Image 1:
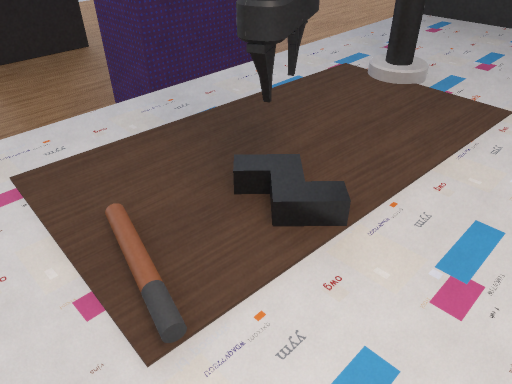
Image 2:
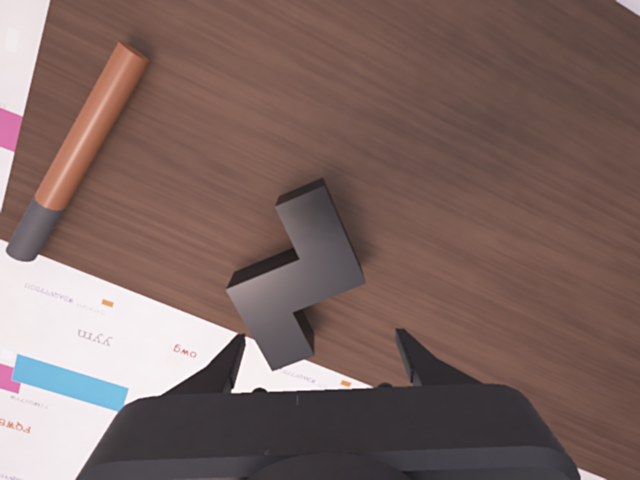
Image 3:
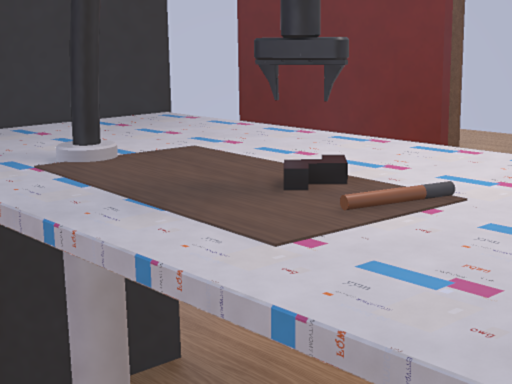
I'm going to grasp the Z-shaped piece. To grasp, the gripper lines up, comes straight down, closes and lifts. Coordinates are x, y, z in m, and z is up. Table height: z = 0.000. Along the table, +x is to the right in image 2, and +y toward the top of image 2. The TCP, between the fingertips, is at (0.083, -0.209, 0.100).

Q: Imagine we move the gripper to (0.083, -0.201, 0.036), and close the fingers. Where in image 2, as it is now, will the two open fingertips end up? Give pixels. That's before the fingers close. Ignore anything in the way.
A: (264, 260) and (373, 256)

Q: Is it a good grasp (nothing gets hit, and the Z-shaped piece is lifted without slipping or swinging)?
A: No.
